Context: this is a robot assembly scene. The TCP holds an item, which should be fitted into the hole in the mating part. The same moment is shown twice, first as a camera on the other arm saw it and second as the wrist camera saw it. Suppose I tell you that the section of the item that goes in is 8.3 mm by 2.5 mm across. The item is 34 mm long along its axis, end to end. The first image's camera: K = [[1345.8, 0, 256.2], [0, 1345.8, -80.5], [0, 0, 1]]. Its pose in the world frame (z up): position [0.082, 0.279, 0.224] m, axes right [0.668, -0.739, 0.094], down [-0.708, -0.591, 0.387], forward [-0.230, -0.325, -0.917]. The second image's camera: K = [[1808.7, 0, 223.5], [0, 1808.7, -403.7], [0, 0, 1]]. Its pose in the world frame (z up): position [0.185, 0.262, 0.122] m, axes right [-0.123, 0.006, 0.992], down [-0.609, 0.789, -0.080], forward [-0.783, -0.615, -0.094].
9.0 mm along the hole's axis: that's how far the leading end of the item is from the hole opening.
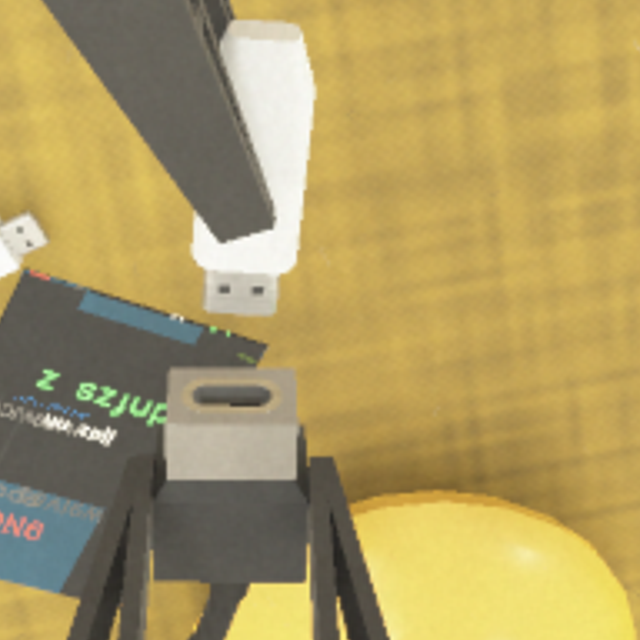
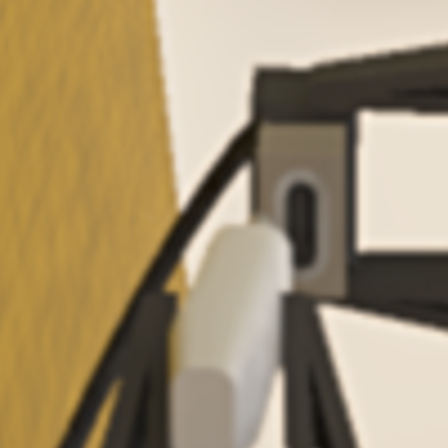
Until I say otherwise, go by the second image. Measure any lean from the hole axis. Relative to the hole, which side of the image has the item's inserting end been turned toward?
Right
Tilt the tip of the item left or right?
Left
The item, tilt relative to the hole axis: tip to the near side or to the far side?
Far side
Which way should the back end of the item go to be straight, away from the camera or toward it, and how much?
Away from the camera, 4 degrees.
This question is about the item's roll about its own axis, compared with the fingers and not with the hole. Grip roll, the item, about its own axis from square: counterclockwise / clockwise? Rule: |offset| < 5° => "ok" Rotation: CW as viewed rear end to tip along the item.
ok
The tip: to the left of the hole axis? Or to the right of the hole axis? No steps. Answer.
Left
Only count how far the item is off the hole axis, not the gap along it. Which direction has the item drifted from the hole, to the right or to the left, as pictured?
It has drifted to the left.
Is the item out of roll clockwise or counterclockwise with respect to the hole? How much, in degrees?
0°
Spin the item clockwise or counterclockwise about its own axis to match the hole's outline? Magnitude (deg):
0°
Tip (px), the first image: (238, 308)
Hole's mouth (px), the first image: (232, 395)
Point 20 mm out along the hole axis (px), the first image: (233, 248)
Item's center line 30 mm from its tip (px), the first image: (262, 63)
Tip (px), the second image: (259, 257)
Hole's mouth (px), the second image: (301, 225)
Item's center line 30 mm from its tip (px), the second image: (211, 396)
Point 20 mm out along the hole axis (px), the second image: (296, 319)
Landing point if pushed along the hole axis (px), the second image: (263, 218)
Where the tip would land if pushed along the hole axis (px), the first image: (237, 371)
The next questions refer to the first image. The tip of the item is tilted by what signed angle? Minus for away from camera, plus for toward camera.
+4°
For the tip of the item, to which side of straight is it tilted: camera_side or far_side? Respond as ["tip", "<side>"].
["tip", "camera_side"]
